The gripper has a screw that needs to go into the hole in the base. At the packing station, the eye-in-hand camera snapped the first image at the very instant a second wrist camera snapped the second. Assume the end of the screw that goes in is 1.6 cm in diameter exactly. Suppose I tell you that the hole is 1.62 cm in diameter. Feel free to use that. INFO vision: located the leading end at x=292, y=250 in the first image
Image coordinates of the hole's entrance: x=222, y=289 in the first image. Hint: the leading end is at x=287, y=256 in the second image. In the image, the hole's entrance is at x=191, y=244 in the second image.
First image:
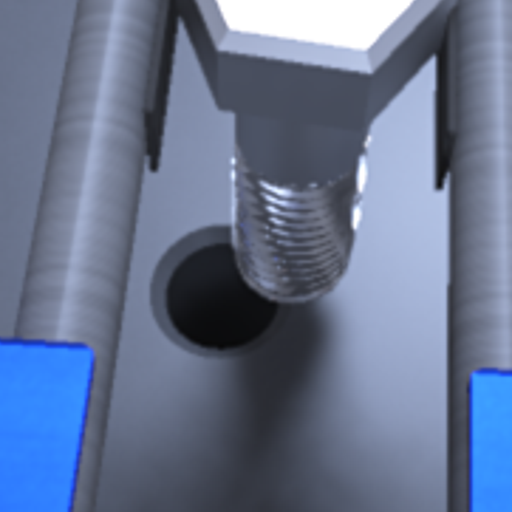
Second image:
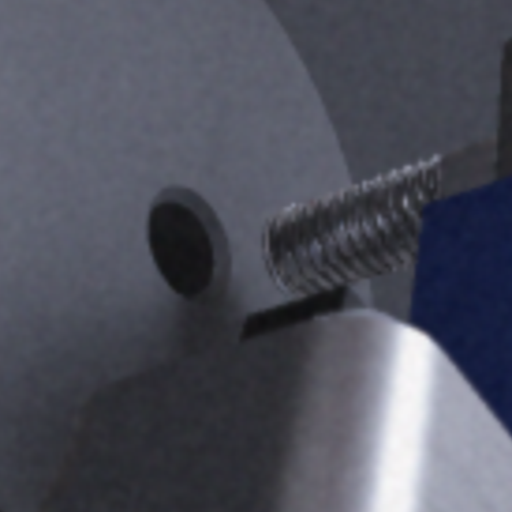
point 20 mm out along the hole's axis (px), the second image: x=293, y=204
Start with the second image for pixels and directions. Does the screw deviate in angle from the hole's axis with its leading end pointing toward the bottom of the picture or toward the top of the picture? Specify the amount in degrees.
up, 2 degrees
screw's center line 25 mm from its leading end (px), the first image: x=299, y=158
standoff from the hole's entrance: 11.8 mm
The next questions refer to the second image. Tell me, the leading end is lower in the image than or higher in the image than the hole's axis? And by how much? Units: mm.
lower, 7.5 mm
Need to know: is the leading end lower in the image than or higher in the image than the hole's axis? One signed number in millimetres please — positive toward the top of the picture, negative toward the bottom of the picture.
-7.5
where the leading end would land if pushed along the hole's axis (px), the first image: x=293, y=288
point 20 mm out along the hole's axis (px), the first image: x=214, y=223
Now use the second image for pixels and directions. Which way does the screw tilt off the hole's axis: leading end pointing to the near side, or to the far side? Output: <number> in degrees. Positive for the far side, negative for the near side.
-2
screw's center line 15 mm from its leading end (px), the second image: x=366, y=230
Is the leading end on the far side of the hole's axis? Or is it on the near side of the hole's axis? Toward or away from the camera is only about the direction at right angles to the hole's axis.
far side
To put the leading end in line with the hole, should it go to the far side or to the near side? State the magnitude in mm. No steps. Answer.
near side, 6.6 mm
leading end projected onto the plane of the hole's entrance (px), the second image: x=229, y=278
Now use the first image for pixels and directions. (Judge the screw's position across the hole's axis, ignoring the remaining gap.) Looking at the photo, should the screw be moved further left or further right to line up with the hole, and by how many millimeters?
Further left, 10.0 mm
